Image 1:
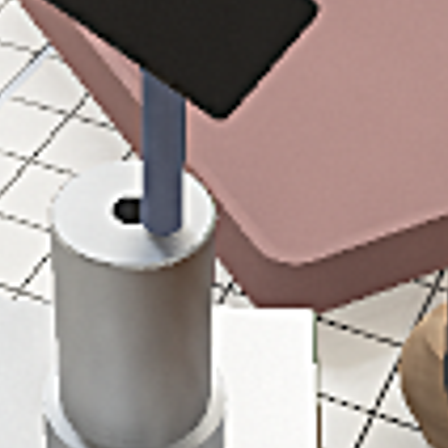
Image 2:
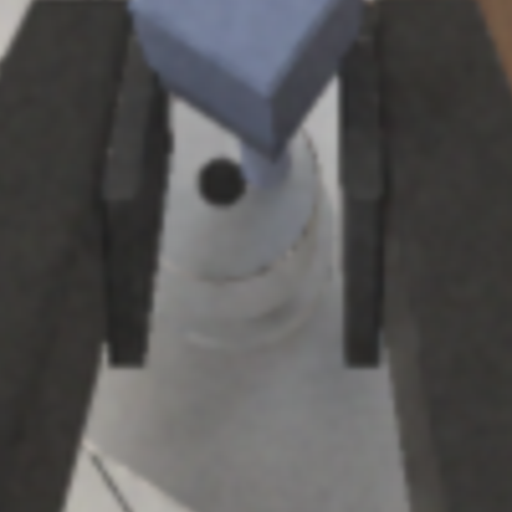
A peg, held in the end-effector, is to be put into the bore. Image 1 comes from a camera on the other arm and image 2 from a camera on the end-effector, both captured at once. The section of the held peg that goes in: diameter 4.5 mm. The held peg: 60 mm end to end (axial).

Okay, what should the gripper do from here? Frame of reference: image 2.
Move the peg 4 mm left and 1 mm toward the bottom of the picture. Then slide it straight in.
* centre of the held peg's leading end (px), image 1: (163, 226)
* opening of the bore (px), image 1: (132, 210)
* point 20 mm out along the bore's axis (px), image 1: (130, 58)
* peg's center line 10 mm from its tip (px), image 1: (163, 153)
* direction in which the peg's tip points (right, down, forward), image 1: [-0.01, 0.77, 0.63]
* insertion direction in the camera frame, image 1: [-0.02, 0.77, 0.64]
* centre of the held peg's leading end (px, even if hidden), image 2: (266, 166)
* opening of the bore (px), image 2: (221, 182)
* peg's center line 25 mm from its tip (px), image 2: (260, 105)
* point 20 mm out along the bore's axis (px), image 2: (212, 137)
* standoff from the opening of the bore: 0 mm
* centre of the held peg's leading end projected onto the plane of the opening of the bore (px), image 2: (266, 166)
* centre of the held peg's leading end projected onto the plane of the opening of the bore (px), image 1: (163, 227)
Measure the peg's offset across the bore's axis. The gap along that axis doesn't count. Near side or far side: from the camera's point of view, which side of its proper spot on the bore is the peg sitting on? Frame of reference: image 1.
Near side
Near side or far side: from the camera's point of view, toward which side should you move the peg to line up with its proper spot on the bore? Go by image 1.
Far side
